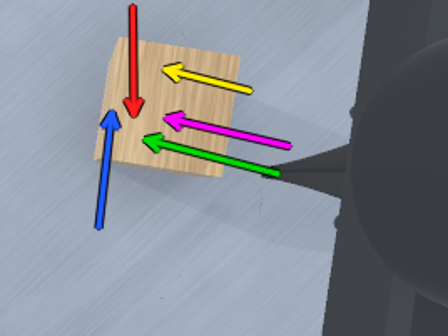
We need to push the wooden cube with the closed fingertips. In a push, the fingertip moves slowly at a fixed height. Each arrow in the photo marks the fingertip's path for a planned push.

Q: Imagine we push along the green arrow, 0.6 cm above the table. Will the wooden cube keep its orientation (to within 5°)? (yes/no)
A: no
